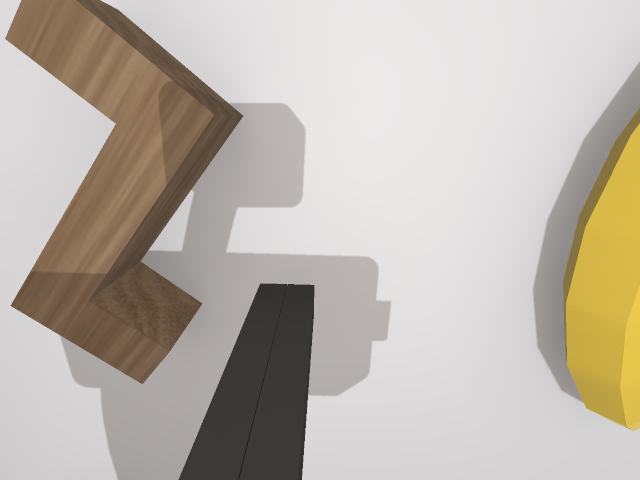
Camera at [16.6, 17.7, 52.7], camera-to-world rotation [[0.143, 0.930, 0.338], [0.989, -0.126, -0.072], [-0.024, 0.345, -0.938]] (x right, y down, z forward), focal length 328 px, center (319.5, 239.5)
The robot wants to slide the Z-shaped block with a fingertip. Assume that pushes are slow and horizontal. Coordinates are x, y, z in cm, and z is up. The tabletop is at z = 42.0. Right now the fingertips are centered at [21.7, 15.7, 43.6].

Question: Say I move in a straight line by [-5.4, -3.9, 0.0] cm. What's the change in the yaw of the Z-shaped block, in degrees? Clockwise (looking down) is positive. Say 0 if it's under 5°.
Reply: -30
